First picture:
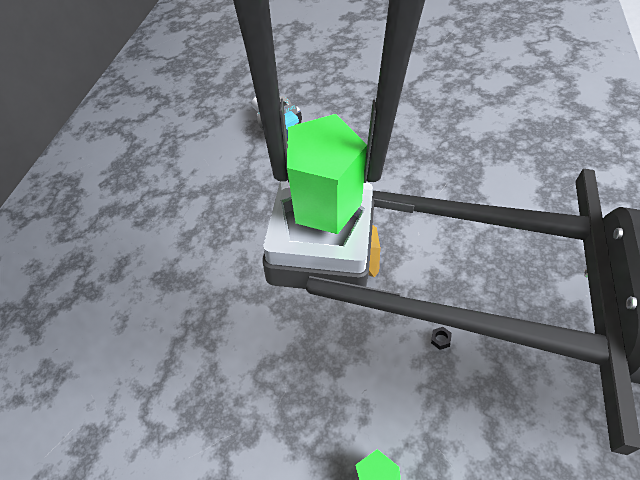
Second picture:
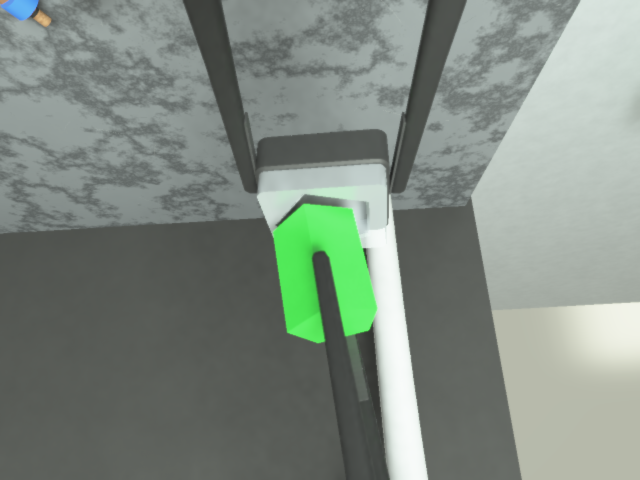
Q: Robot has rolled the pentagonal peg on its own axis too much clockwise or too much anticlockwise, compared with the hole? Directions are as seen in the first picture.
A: clockwise
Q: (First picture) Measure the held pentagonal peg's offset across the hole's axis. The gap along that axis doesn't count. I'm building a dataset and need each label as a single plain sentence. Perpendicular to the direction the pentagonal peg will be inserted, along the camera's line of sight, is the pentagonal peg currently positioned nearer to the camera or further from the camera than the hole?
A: It is positioned further from the camera.
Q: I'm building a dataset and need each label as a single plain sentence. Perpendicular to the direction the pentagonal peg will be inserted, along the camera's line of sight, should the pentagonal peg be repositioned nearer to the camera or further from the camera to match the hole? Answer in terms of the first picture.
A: It should be repositioned nearer to the camera.
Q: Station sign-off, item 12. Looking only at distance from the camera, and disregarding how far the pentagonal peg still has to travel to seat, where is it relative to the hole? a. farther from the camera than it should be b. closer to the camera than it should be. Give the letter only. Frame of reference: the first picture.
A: a
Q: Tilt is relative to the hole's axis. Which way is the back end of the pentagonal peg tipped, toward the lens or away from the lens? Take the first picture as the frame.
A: Toward the lens
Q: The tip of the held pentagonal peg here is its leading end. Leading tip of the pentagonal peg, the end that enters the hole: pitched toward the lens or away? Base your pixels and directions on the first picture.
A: Away
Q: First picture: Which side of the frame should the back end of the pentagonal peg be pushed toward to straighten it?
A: Right
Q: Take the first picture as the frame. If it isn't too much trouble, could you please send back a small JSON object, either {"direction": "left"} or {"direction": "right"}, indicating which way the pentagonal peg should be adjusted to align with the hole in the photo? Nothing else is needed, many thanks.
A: {"direction": "left"}
